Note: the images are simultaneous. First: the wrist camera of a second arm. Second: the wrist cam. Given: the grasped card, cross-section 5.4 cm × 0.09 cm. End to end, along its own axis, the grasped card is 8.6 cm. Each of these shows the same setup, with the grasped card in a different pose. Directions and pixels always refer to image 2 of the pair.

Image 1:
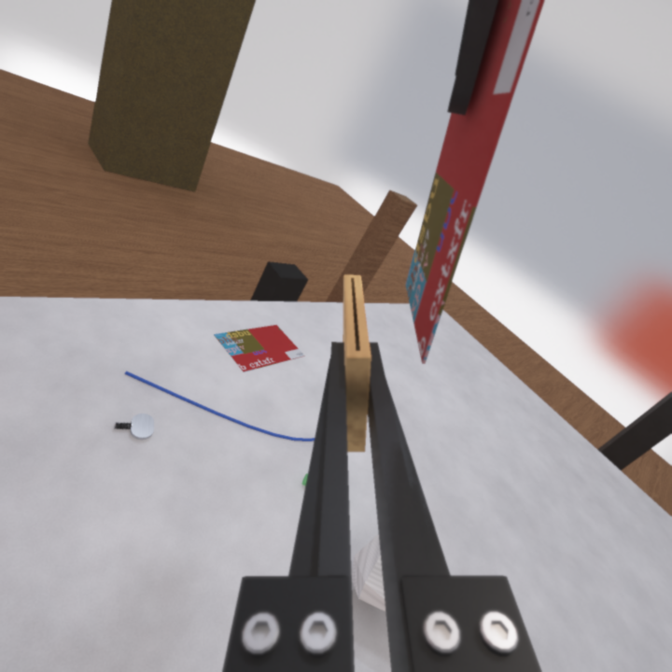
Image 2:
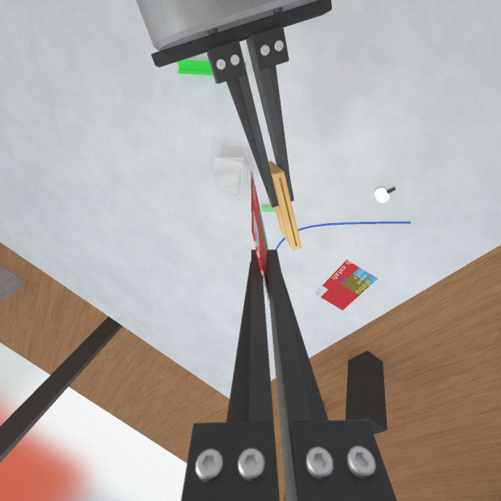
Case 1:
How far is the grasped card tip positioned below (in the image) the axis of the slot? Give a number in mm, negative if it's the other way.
-5.0
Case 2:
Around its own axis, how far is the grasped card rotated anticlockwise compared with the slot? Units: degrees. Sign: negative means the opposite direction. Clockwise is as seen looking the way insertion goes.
-4
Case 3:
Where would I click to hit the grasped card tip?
[259, 209]

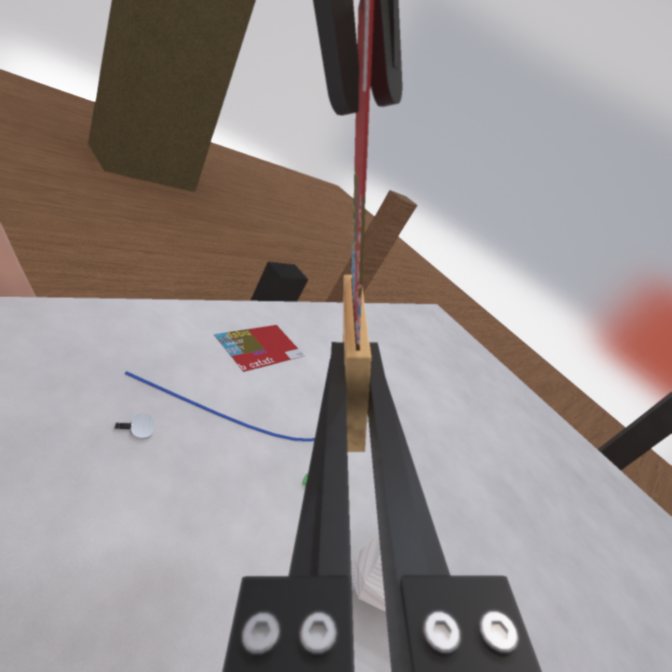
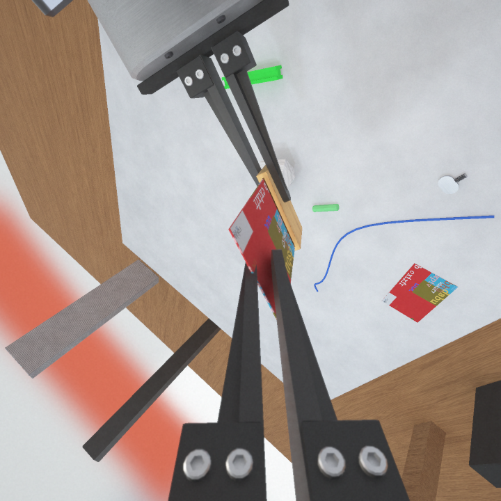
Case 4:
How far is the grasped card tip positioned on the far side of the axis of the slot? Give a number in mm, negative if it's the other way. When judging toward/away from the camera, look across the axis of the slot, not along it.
0.1
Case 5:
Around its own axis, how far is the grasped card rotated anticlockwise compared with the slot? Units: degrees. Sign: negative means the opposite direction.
0
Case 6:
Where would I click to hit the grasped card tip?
[279, 215]

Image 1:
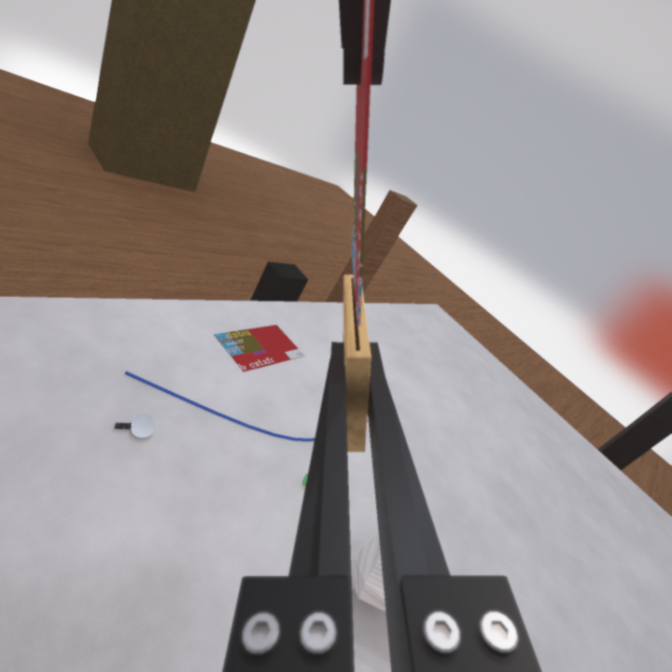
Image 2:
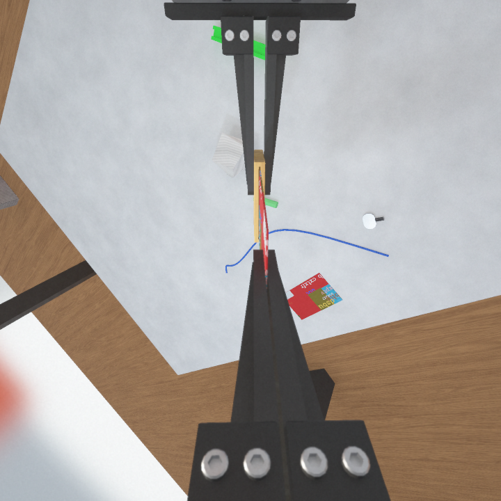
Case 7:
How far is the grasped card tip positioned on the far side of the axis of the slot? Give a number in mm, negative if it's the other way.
0.0
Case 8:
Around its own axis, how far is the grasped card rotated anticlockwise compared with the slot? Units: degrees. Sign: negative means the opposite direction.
0
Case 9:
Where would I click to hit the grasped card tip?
[259, 209]

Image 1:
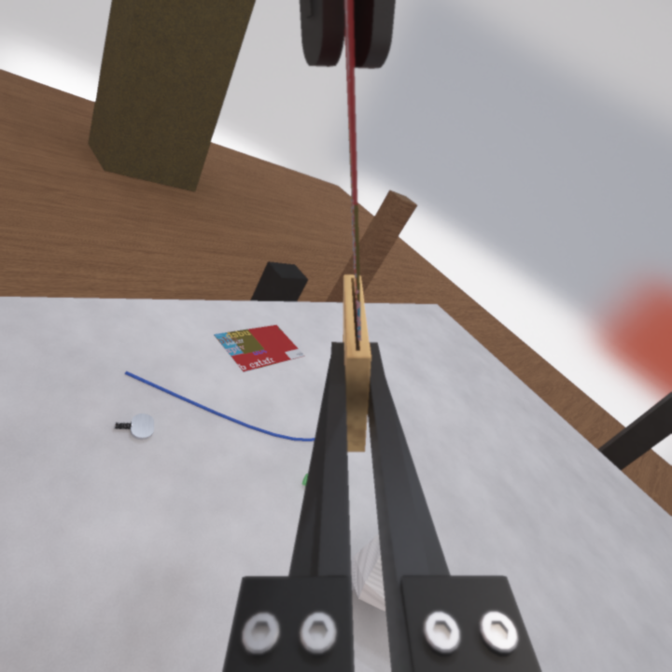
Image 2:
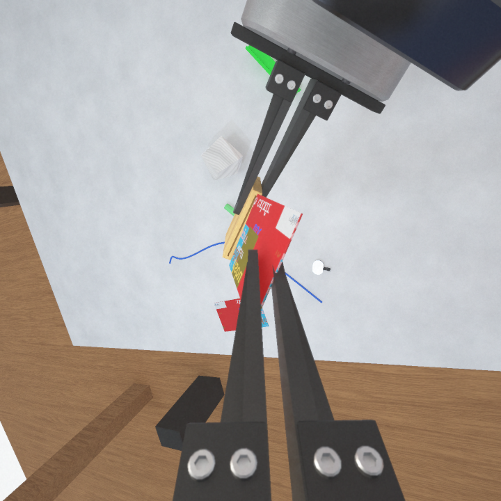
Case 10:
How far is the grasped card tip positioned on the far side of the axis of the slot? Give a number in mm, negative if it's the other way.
-4.4
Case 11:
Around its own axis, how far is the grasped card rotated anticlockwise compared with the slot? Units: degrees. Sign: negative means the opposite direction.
0
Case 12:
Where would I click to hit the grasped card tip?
[243, 230]

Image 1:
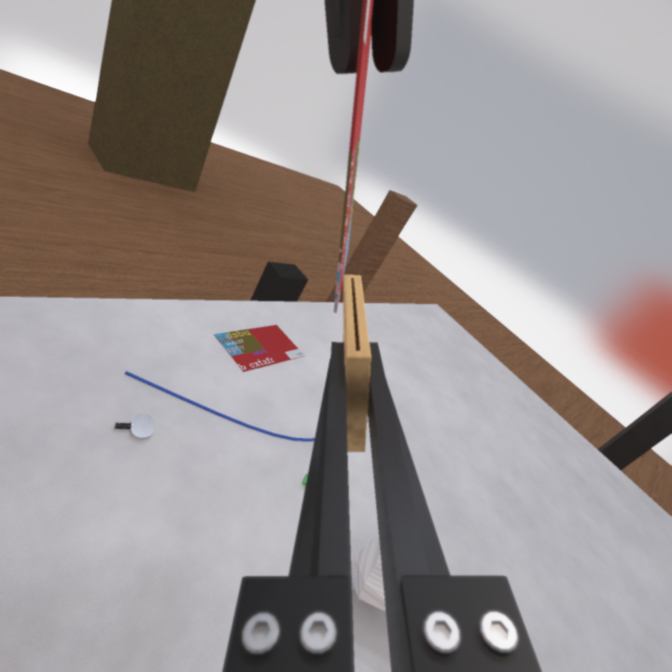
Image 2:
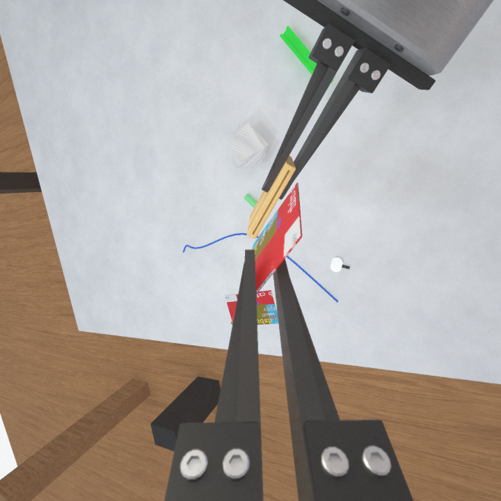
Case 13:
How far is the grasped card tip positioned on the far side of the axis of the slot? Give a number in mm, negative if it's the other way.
4.1
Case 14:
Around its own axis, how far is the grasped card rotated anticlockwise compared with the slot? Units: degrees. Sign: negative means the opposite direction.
-5
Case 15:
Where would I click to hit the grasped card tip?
[274, 215]
